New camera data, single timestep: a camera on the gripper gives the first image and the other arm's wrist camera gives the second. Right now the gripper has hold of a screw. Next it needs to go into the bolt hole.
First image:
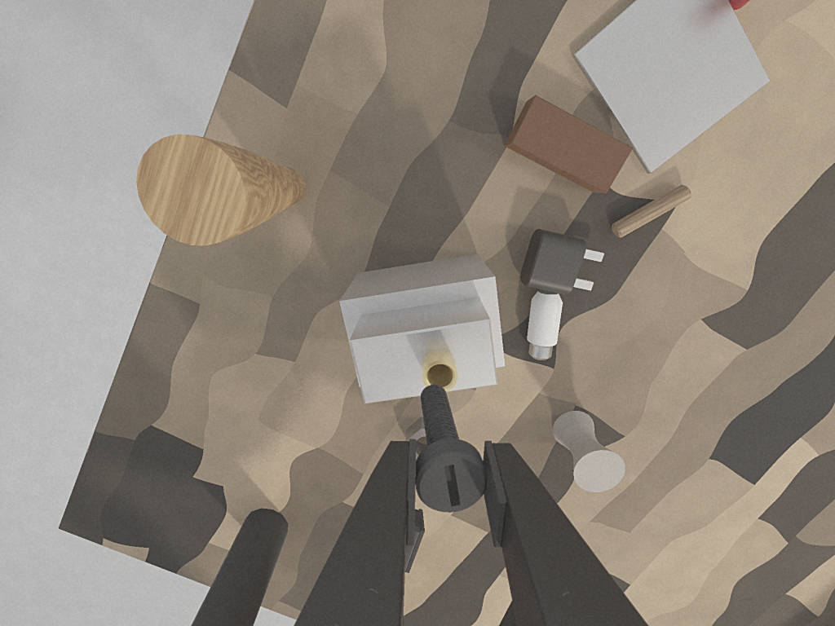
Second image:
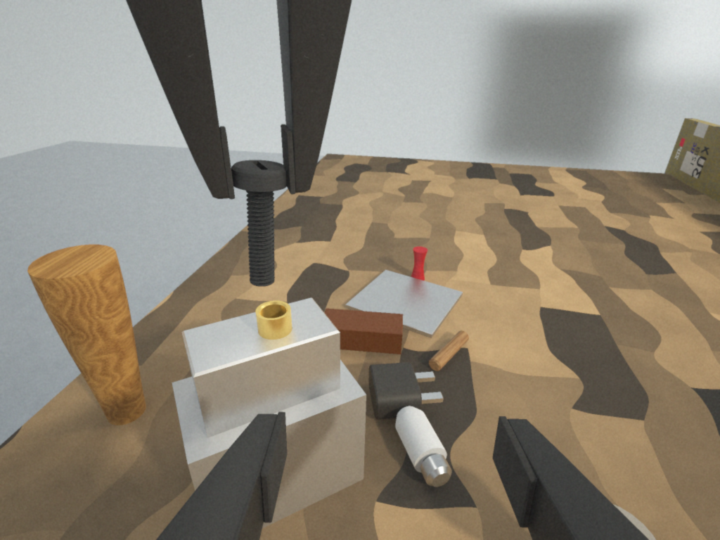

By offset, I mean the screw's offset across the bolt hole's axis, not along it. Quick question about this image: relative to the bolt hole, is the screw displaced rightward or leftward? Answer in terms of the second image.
It's displaced leftward.
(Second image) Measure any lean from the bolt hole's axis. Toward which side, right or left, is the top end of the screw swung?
right
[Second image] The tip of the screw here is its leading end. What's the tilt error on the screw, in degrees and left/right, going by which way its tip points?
4° left
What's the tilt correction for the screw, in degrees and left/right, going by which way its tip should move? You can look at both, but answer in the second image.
4° right
